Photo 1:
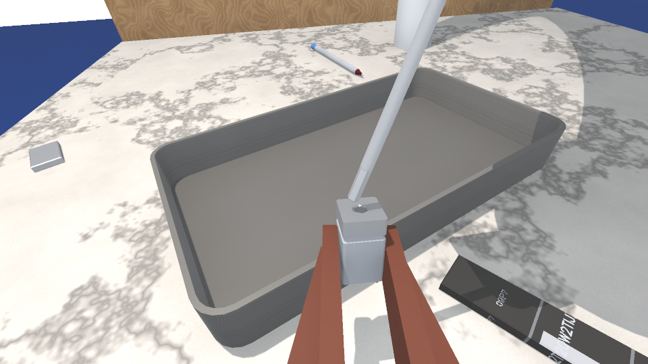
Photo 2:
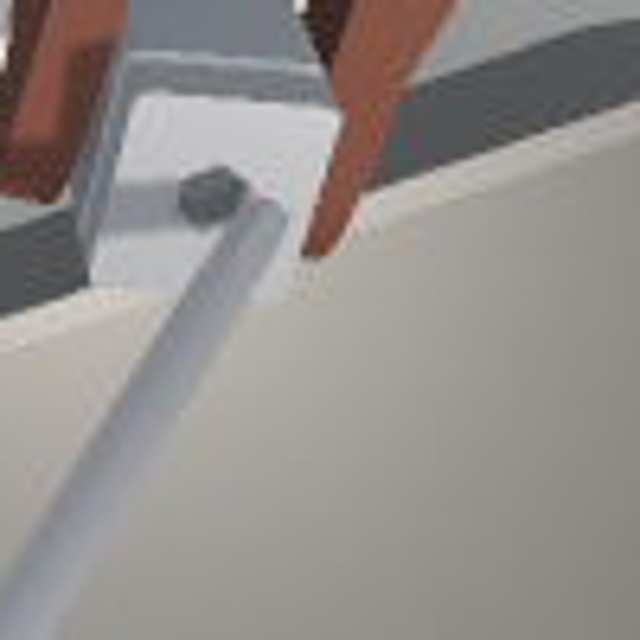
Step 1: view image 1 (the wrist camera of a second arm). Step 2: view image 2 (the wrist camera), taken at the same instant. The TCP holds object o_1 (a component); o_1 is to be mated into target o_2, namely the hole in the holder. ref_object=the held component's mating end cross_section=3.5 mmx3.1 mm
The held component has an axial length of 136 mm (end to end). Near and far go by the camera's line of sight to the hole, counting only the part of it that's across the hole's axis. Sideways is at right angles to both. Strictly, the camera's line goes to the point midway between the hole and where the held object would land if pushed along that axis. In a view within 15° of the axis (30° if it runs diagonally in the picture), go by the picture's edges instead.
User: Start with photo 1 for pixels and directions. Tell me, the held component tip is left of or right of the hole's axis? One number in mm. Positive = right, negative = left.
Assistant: -2
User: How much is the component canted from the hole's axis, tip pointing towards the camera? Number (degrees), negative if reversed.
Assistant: 5
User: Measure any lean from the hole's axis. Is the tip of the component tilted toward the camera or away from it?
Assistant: toward
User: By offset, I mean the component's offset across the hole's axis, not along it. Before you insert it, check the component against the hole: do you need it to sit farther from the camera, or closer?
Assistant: Farther
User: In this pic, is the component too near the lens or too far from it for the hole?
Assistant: Too near
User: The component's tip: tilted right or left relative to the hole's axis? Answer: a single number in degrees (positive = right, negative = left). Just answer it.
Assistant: -20
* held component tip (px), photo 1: (352, 199)
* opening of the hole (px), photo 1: (360, 208)
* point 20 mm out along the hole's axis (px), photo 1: (363, 143)
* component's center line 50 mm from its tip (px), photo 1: (434, 7)
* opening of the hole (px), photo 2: (211, 200)
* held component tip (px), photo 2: (262, 221)
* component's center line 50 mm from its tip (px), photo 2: (36, 591)
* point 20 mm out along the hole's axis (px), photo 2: (255, 346)
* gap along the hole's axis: 4 mm
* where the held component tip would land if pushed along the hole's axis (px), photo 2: (253, 196)
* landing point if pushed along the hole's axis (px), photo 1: (352, 210)
